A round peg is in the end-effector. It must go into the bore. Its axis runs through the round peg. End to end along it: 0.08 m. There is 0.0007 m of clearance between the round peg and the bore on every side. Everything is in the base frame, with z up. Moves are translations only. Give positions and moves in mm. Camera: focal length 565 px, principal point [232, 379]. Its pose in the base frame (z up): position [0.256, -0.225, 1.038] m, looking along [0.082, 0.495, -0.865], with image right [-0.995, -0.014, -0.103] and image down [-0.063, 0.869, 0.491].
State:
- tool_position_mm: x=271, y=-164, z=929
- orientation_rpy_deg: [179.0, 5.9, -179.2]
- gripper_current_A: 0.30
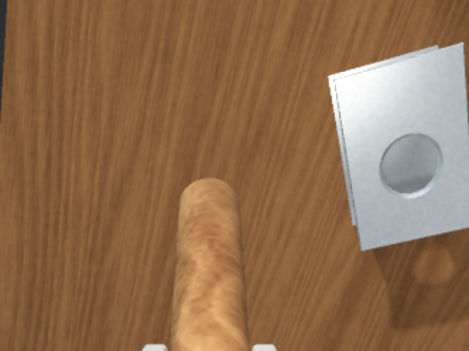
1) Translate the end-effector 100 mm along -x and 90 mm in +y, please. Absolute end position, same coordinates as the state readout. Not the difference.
x=171, y=-74, z=929
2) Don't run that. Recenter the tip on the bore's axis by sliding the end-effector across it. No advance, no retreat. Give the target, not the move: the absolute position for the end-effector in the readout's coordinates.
x=205, y=-171, z=929
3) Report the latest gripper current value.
0.30 A
